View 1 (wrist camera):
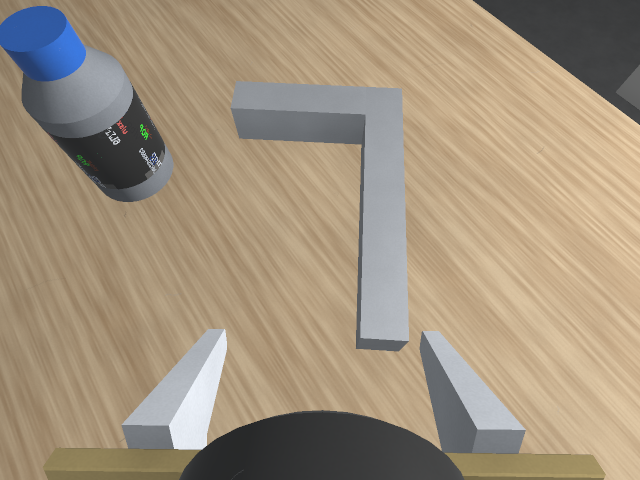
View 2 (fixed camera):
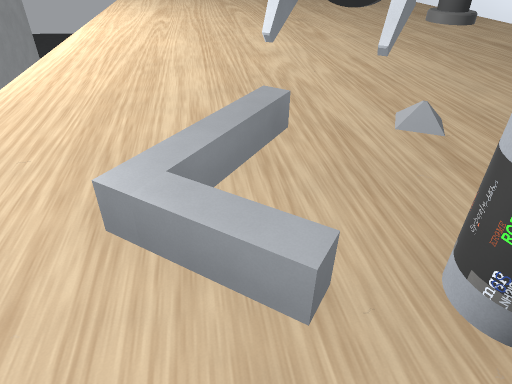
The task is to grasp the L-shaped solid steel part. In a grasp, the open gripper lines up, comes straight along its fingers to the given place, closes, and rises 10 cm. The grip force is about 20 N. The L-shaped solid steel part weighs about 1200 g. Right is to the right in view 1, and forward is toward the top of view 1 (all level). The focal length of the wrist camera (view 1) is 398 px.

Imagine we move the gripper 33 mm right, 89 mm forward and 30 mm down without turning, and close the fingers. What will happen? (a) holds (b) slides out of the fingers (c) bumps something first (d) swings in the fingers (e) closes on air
b

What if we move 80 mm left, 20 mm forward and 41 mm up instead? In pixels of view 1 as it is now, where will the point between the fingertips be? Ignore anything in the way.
[65, 248]
